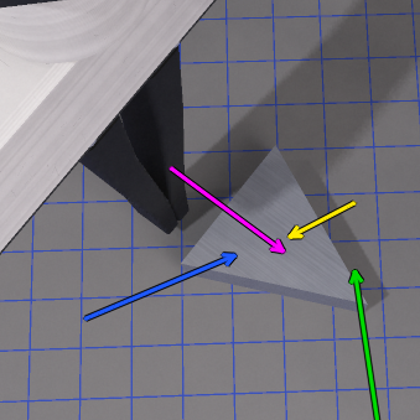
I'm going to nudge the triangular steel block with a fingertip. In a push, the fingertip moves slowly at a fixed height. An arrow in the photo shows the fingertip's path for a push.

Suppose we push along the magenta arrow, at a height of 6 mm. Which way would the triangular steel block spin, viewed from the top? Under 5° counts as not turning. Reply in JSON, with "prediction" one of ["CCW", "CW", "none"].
{"prediction": "none"}

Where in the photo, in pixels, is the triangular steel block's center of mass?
[274, 242]

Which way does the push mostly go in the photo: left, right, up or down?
right
